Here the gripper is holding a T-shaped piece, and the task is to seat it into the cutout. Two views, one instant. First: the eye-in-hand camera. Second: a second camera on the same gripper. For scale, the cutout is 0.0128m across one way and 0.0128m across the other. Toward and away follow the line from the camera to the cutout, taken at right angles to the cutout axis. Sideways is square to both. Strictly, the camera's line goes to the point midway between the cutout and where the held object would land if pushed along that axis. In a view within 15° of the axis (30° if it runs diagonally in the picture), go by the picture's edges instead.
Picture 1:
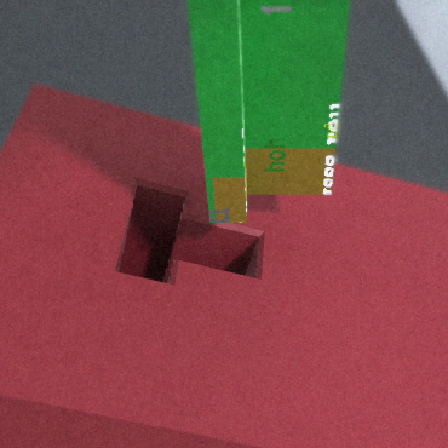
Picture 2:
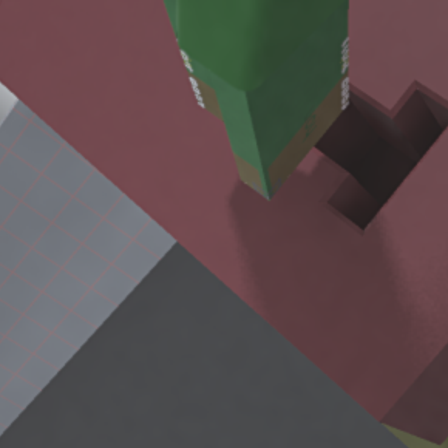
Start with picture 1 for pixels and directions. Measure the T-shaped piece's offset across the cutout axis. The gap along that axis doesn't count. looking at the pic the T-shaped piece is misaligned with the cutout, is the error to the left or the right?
to the right
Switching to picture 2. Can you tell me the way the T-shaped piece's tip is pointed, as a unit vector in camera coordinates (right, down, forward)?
[0.16, 0.12, 0.98]
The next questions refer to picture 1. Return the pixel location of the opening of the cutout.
(193, 238)
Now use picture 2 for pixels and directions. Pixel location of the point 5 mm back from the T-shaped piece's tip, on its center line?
(255, 92)
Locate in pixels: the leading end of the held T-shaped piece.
(260, 118)
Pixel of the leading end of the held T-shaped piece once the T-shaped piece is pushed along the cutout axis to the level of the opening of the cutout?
(287, 143)
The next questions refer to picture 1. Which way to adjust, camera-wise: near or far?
Near.
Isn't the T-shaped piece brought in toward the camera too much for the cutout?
No
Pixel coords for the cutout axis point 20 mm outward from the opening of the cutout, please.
(247, 53)
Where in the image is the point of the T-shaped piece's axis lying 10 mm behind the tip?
(271, 98)
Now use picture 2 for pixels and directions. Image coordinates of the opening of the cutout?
(357, 136)
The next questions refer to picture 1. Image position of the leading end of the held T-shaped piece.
(271, 176)
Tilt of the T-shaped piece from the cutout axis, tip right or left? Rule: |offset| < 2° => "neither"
right
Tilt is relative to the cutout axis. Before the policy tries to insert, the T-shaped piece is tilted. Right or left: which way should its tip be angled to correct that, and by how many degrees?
Left, 13 degrees
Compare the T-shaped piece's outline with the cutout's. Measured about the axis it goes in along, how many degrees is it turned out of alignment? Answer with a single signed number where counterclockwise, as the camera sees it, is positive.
+4 degrees
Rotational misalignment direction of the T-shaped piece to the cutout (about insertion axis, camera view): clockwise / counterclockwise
counterclockwise
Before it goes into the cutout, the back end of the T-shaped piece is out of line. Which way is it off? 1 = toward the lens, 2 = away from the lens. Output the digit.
1
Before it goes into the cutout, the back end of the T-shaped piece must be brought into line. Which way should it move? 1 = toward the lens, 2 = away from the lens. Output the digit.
2
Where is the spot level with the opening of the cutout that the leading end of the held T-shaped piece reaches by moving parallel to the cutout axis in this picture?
(254, 223)
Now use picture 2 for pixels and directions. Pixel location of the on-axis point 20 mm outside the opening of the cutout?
(268, 31)
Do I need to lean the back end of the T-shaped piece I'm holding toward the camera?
No.
